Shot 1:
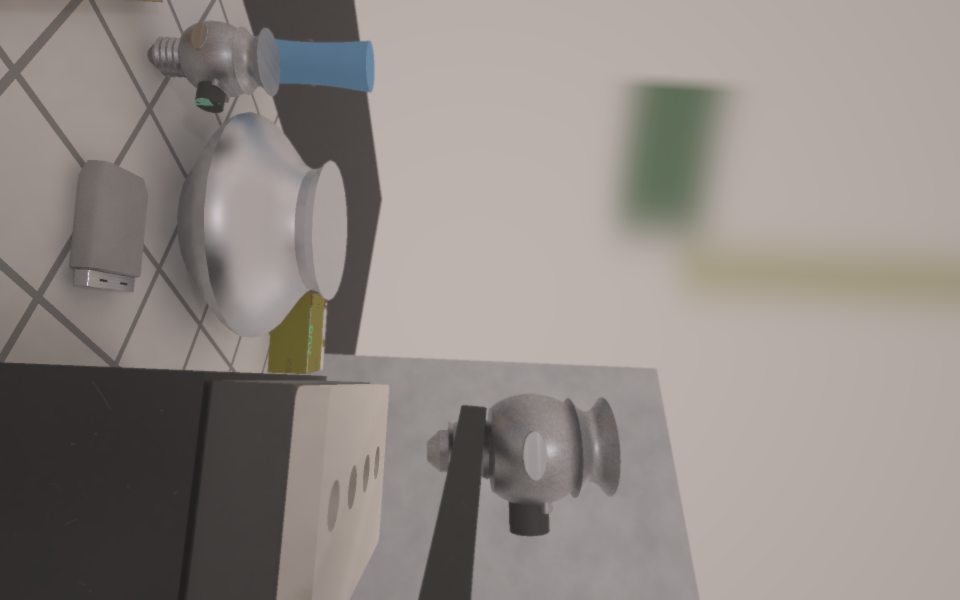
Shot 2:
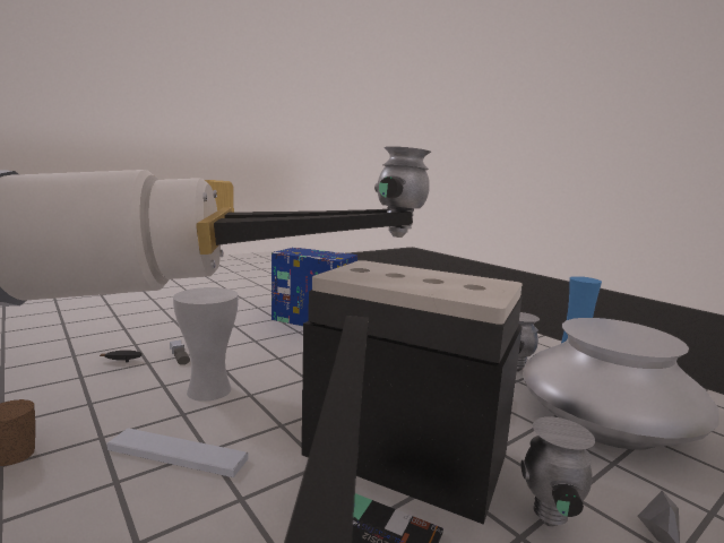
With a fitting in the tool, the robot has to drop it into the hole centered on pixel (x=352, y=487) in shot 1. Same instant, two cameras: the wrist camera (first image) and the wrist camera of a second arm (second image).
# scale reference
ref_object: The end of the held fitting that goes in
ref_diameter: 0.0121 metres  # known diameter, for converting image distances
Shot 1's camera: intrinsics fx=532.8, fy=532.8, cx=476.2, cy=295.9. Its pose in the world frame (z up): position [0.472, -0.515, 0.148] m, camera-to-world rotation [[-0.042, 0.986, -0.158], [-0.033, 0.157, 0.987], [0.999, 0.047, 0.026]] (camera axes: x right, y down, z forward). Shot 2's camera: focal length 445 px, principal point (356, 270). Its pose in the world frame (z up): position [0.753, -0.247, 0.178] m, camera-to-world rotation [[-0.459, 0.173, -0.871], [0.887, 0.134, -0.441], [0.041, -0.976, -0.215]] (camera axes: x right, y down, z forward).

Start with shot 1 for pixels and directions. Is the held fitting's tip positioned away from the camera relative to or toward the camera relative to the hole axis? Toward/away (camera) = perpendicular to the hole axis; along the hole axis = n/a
toward
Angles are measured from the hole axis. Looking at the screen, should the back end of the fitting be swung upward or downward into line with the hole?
downward
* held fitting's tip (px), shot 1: (427, 451)
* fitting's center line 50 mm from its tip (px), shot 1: (592, 446)
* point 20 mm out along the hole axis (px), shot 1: (418, 489)
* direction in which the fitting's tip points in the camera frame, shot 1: [-1.00, 0.01, -0.07]
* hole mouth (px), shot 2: (395, 275)
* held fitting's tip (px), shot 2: (397, 236)
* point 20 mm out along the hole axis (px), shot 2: (397, 243)
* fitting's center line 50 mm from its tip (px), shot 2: (406, 156)
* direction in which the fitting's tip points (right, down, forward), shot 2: [-0.10, 0.98, 0.17]
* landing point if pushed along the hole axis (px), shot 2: (395, 271)
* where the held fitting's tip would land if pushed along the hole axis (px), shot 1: (352, 448)
